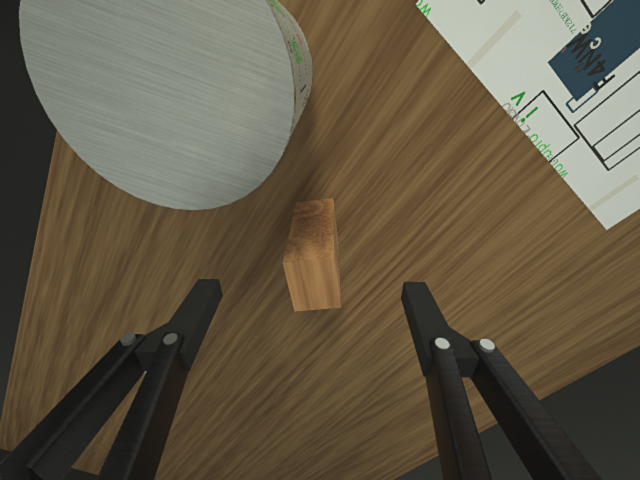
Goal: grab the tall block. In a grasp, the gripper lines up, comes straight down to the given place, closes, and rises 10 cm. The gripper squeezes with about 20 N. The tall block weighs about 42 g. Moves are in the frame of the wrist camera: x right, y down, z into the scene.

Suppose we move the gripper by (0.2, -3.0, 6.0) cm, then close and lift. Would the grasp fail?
No.
